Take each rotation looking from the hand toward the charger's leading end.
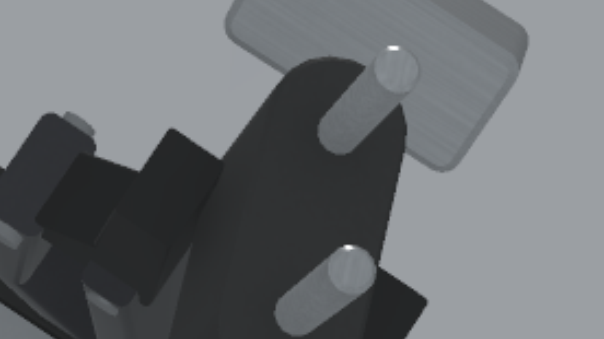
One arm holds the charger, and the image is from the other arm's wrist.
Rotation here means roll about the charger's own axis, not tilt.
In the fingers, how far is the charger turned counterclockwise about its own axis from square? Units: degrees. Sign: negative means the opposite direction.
-19
